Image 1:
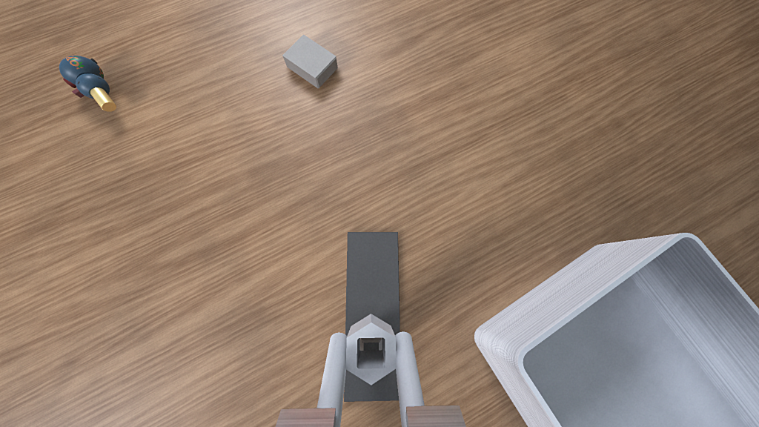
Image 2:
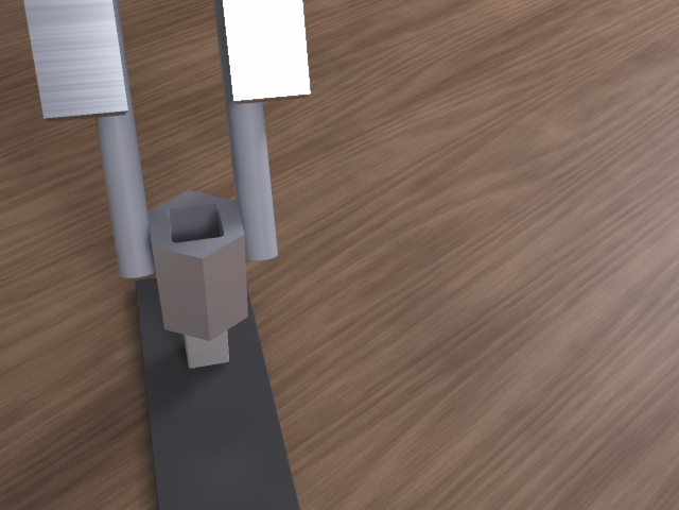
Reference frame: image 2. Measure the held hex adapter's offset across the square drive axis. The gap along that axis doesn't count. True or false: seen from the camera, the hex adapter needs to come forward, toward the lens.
False
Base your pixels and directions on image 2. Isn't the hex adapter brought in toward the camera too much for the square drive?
Yes
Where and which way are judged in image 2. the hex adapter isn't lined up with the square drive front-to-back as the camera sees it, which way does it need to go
back, away from the camera
